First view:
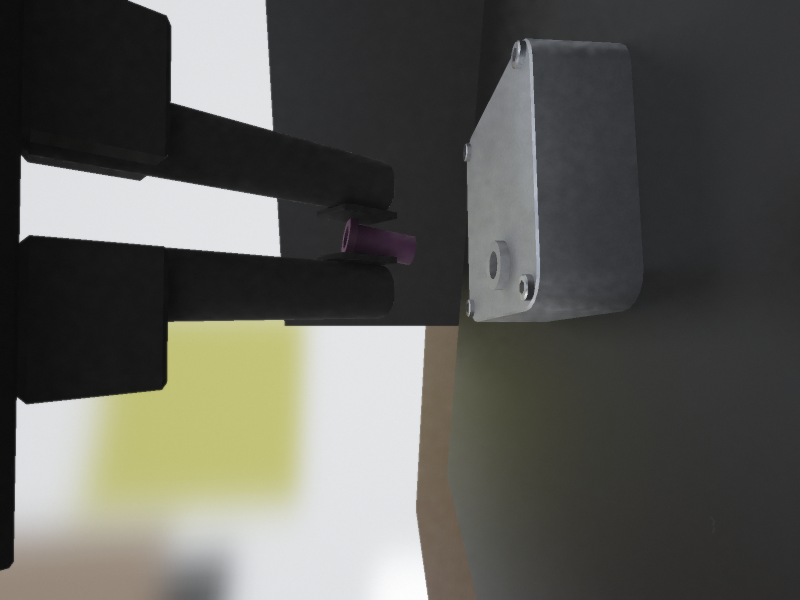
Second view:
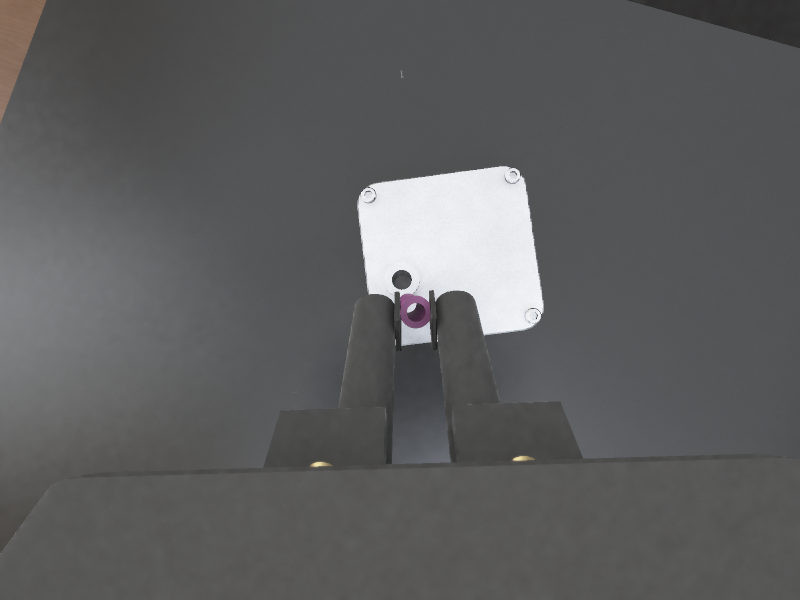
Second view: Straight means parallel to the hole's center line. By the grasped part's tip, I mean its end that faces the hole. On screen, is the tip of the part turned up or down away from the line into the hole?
up

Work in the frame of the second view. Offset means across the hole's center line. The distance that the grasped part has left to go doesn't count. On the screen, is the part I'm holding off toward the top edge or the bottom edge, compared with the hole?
bottom

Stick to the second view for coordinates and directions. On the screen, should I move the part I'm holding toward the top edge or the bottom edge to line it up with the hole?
top

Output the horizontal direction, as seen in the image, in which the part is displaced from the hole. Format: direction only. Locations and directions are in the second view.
right

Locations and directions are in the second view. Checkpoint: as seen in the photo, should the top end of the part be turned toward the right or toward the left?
left

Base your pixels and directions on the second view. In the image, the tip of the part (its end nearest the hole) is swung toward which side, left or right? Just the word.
left
